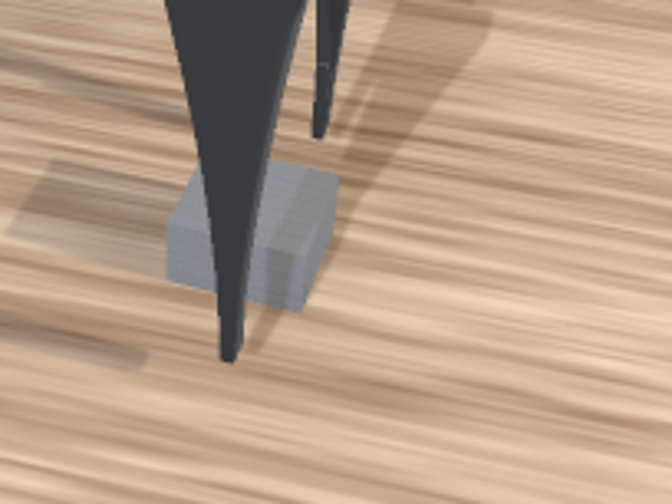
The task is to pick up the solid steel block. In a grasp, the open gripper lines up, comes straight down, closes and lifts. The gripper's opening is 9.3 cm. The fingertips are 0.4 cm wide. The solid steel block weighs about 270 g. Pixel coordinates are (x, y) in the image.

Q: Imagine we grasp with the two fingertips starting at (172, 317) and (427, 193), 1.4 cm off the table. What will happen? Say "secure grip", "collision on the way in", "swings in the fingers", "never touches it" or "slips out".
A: slips out
